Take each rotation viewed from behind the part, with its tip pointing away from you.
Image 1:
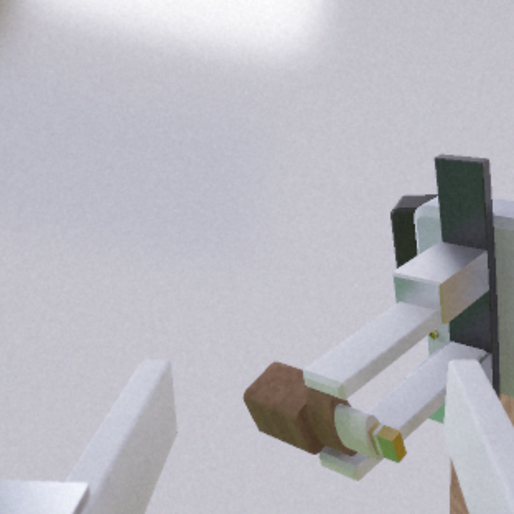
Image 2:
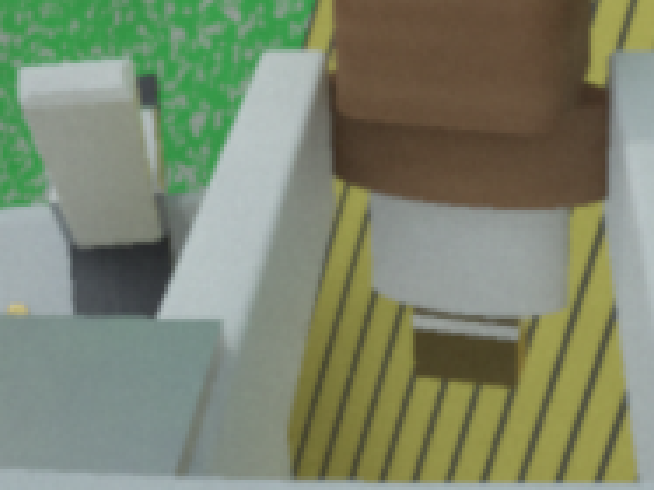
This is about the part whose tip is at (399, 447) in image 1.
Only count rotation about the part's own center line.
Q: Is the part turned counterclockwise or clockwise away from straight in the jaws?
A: Clockwise
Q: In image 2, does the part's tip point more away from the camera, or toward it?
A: Away
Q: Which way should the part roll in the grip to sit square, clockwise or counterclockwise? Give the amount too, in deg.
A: 13° counterclockwise
